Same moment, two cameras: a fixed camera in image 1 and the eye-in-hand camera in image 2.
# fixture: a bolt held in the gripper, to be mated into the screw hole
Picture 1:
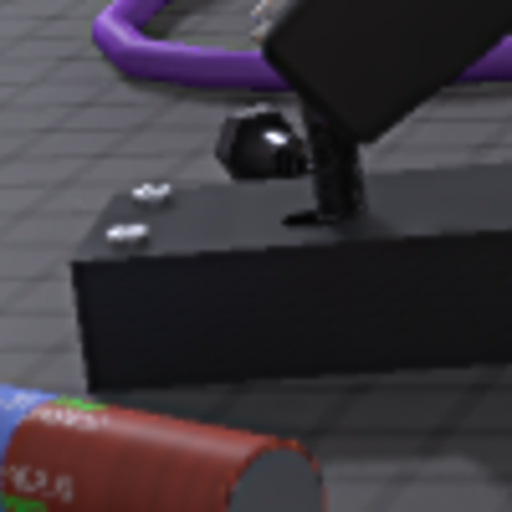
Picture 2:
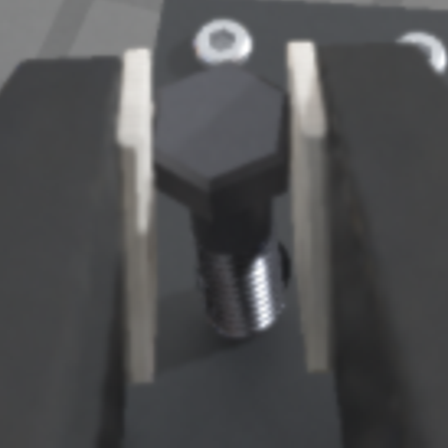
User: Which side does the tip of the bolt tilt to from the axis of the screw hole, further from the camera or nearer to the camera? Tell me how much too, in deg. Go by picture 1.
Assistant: 2 degrees further
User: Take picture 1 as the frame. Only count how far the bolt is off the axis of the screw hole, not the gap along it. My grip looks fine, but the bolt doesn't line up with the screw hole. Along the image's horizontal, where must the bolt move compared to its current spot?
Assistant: To the left of it.
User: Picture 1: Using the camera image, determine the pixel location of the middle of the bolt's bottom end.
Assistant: (342, 213)
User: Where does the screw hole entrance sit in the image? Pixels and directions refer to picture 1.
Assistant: (314, 218)
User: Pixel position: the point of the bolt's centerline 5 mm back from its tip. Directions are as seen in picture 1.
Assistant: (335, 169)
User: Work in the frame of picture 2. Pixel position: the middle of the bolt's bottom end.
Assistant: (243, 304)
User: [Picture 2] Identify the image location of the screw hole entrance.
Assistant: (243, 269)
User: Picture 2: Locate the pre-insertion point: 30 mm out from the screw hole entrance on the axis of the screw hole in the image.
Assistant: (225, 23)
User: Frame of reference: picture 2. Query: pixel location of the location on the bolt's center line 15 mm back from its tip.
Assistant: (227, 186)
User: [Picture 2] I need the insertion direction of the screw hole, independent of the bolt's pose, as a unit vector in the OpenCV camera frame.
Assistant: [-0.01, 0.71, 0.70]
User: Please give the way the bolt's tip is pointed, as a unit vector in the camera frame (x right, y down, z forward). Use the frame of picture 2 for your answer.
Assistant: [0.03, 0.73, 0.68]
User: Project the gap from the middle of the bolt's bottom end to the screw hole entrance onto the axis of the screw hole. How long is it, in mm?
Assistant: 0 mm
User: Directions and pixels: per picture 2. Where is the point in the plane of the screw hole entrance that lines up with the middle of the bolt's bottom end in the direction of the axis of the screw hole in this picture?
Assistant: (244, 306)
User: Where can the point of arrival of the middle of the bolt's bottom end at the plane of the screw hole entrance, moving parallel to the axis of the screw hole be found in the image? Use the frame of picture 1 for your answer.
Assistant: (342, 215)
